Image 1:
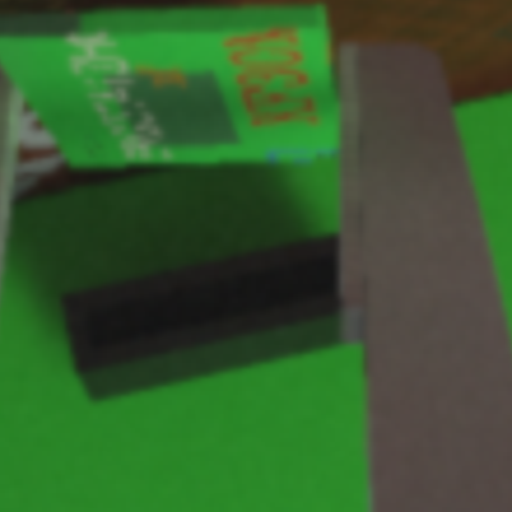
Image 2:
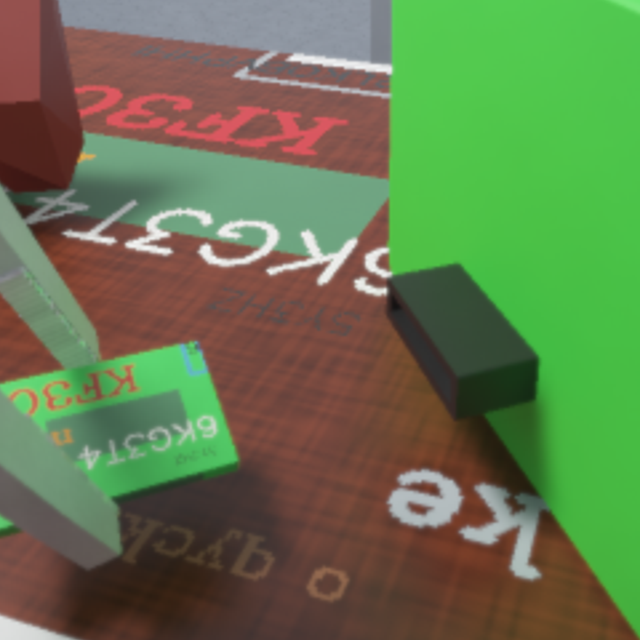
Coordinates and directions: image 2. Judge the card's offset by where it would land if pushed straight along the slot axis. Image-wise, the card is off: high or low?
Low
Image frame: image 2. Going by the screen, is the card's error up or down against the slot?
The error is down on the screen.
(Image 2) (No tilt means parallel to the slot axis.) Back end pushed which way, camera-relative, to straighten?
Away from the camera.
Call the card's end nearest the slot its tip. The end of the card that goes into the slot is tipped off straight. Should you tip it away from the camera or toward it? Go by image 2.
toward
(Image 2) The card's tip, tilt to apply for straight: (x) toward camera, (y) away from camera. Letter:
x
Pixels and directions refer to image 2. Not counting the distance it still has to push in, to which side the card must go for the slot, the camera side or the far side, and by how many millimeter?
To the camera side, 4.5 mm.
